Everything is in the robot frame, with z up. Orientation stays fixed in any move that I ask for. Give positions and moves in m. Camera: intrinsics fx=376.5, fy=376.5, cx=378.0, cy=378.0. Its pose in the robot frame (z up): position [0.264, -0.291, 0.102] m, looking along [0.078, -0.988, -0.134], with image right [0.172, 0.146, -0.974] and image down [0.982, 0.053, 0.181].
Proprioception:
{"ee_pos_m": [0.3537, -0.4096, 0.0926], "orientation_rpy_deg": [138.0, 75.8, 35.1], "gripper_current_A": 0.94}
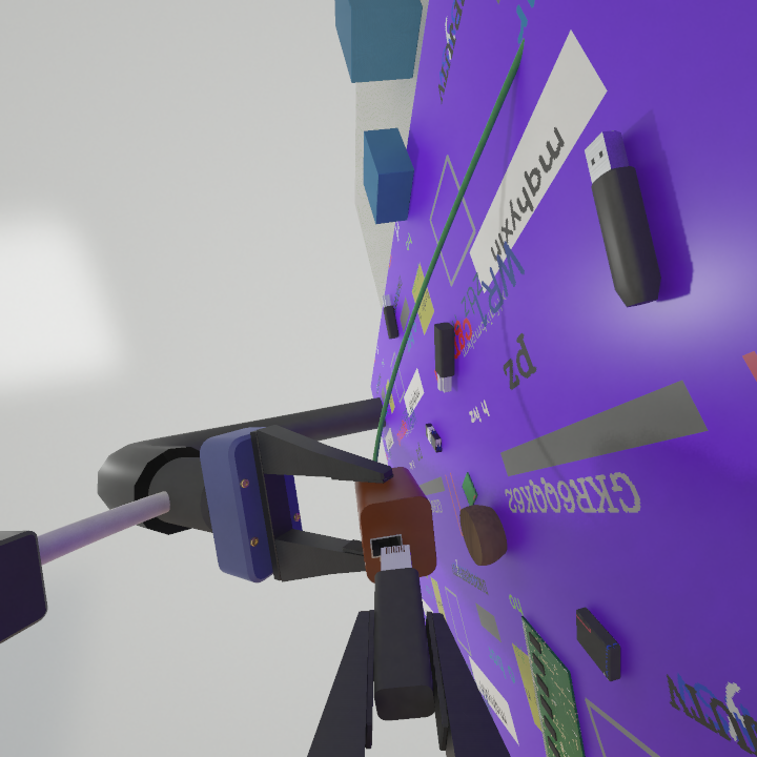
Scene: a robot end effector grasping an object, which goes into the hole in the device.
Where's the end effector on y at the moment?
-0.4096 m

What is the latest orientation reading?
[138.0, 75.8, 35.1]

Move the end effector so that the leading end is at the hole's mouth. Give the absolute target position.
[0.3514, -0.4120, 0.0957]

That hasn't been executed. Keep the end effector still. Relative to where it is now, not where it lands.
[0.0000, 0.0000, 0.0000]
